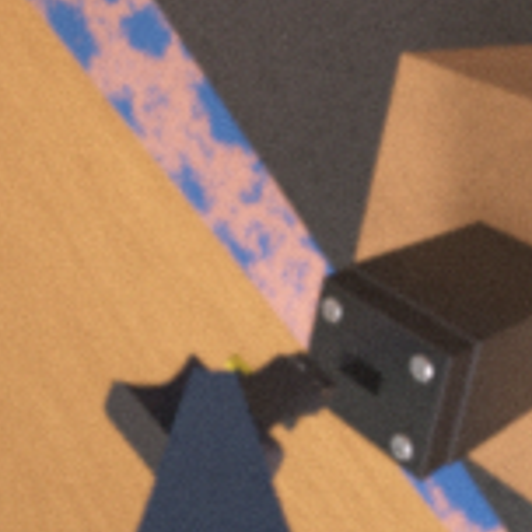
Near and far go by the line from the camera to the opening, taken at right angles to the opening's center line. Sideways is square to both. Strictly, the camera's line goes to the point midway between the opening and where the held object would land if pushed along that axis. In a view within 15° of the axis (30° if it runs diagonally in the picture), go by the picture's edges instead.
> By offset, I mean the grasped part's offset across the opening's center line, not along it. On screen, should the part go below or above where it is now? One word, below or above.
below
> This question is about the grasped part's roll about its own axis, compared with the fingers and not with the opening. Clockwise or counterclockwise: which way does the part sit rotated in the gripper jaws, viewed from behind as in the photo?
Clockwise
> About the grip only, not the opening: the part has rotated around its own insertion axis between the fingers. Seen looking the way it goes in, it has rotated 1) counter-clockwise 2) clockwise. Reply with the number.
2
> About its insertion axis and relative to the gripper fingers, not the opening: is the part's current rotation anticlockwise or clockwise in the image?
clockwise
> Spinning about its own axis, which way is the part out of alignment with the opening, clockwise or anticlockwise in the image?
It's out clockwise.
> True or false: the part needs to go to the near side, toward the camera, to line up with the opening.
True
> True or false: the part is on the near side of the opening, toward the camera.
False
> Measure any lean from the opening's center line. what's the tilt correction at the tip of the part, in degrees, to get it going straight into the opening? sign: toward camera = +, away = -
+6°
